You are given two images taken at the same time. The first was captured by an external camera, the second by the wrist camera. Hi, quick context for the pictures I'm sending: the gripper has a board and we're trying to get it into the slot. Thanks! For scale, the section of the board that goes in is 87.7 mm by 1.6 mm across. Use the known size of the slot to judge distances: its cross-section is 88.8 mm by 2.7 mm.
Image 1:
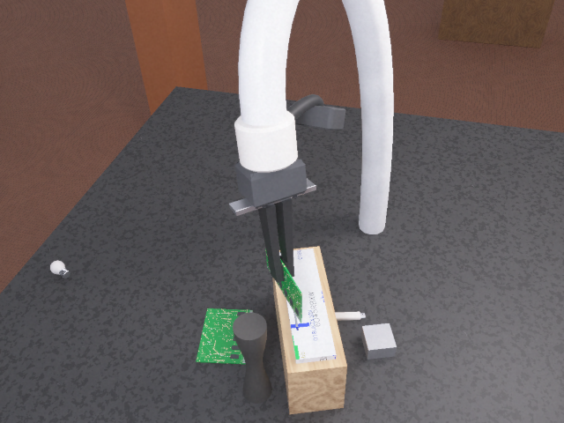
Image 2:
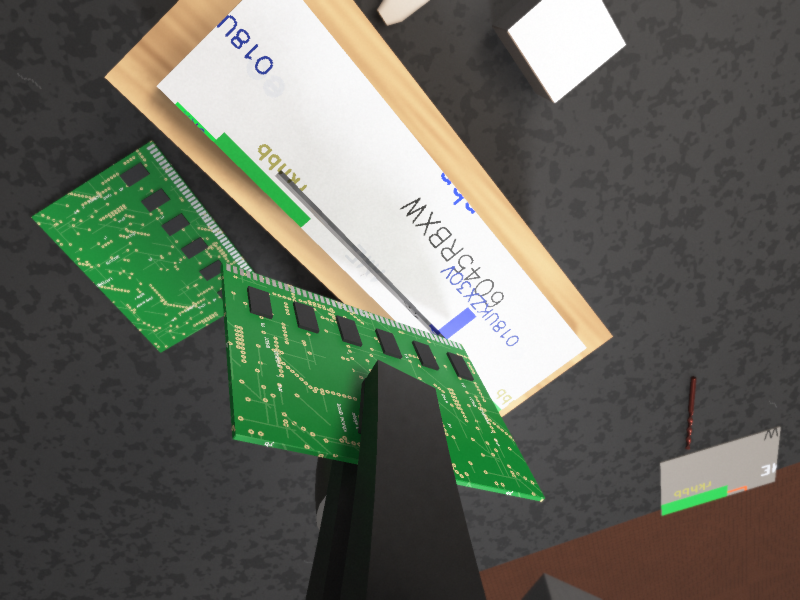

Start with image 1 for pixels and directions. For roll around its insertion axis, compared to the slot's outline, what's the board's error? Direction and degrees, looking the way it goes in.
Counterclockwise 20°
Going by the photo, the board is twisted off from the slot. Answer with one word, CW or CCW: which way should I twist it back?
CW
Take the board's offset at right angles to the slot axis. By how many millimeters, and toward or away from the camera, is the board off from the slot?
0.9 mm toward the camera.
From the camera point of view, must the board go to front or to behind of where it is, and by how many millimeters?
To behind, 0.9 mm
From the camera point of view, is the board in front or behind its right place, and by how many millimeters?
In front, 0.9 mm
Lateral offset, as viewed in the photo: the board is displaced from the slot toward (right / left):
Left
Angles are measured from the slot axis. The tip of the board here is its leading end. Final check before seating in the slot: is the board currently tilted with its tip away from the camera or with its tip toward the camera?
It is tilted with its tip 9° away from the camera.
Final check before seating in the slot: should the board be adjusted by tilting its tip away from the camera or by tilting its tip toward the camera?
It should be adjusted by tilting its tip 9° toward the camera.
